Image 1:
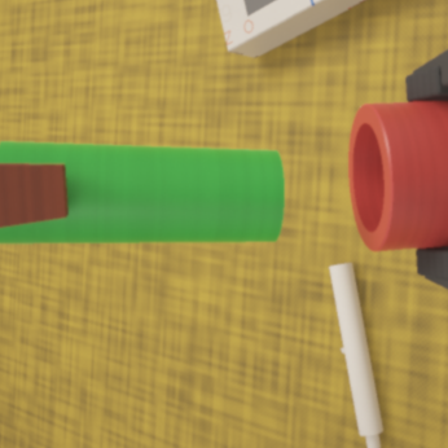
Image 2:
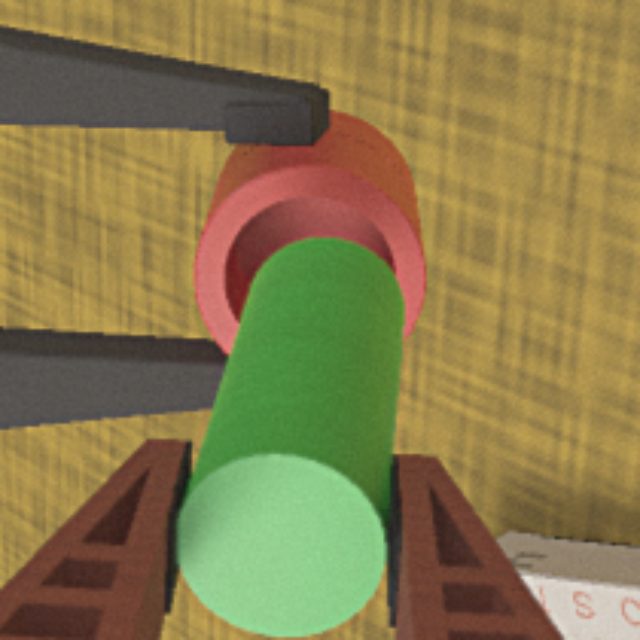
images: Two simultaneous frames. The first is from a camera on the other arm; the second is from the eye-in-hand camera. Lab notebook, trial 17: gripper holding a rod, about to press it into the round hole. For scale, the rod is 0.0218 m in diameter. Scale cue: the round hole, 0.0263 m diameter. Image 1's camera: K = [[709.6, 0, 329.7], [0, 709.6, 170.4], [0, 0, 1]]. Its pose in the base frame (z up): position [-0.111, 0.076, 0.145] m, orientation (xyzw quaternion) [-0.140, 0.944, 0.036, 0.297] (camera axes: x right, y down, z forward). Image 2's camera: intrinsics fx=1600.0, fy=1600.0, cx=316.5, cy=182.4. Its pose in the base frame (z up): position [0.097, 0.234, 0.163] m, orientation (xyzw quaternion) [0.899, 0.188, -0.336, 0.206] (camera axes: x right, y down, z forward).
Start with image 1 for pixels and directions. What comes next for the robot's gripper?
Tilt the rod's rear end 4° down in the image and 4° away from the camera, pivoting on its tip. Move the rod 3 mm up in the image and 3 mm towards the camera. Then push it straight in.
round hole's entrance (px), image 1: (367, 177)
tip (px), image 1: (274, 196)
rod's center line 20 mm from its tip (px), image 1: (188, 194)
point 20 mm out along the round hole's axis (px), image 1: (285, 182)
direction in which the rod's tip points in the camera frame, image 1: [0.96, 0.02, 0.30]
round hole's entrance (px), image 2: (309, 279)
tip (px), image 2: (326, 310)
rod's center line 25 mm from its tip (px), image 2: (310, 394)
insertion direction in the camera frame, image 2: [0.02, -0.26, 0.96]
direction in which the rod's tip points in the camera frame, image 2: [0.09, -0.34, 0.94]
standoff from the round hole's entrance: 22 mm
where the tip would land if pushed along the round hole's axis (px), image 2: (329, 260)
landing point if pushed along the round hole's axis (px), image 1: (364, 190)
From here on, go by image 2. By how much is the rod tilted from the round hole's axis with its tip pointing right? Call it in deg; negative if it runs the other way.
3
